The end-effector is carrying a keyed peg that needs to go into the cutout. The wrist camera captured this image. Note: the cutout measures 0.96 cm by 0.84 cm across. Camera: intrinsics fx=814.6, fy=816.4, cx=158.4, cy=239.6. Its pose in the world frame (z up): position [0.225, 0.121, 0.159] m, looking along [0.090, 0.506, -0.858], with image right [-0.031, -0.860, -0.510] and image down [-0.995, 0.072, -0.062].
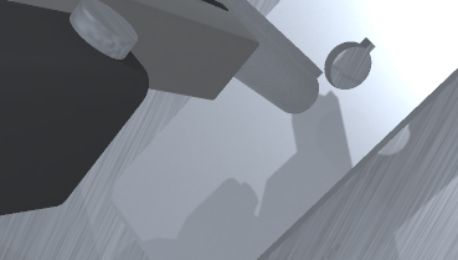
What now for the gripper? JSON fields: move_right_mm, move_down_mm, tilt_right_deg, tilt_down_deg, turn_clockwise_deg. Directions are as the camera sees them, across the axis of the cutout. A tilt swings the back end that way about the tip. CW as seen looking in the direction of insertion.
{"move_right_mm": 6.6, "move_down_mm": -5.2, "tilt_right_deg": -2, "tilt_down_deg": 2, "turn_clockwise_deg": 0}
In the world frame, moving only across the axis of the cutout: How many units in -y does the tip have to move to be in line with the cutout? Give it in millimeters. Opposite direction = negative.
6.8
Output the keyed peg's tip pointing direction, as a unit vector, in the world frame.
[-0.03, 0.04, -1.00]
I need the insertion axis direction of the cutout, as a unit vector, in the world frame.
[0.00, 0.00, -1.00]
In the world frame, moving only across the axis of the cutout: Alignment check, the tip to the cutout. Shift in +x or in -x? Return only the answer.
+x
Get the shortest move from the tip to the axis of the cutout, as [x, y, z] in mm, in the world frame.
[4.9, -6.8, 0.0]
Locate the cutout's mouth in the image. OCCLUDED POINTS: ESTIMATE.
(347, 65)
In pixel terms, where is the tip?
(296, 90)
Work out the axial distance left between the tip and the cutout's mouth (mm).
7.3 mm
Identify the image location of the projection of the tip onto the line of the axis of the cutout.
(333, 54)
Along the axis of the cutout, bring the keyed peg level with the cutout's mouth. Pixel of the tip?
(311, 99)
